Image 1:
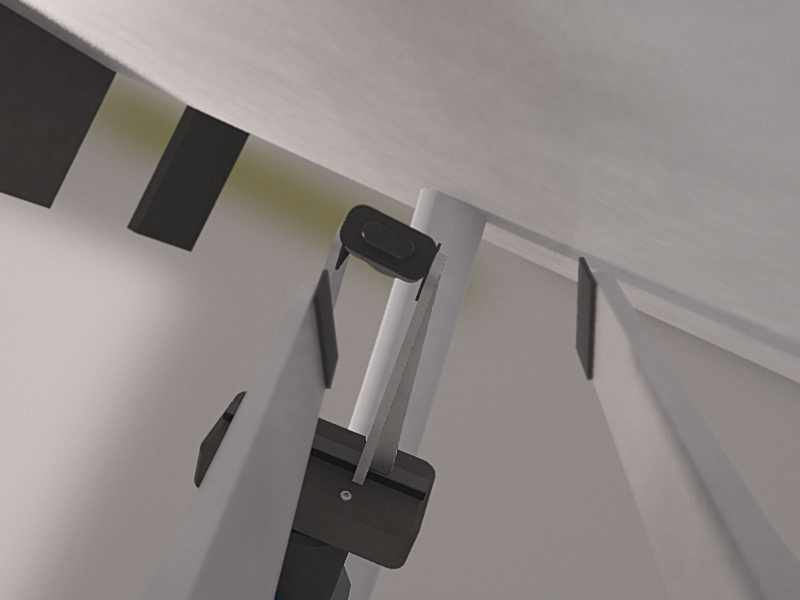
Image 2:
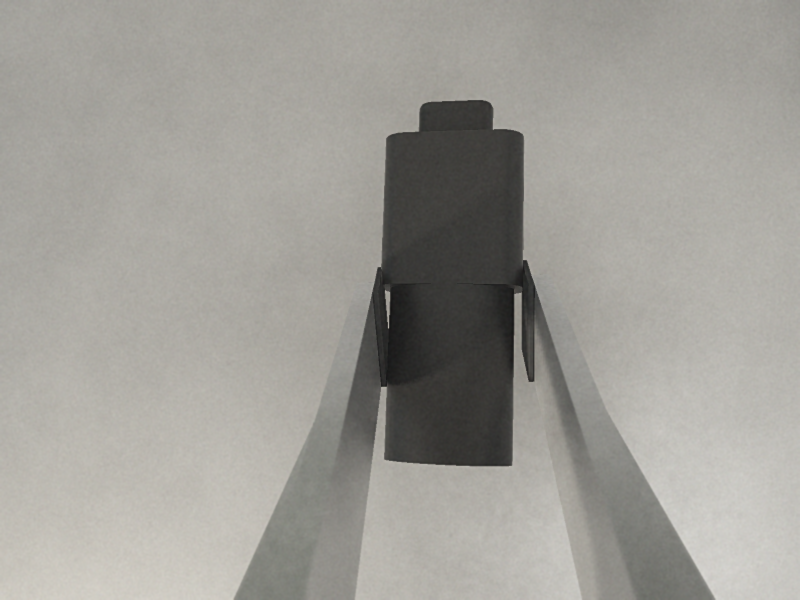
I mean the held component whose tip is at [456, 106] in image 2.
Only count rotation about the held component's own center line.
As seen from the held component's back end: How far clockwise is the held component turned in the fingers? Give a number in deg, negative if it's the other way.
-5
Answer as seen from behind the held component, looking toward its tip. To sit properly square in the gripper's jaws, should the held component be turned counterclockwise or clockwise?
Clockwise
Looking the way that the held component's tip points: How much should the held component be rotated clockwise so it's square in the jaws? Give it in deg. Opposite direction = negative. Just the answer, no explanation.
5
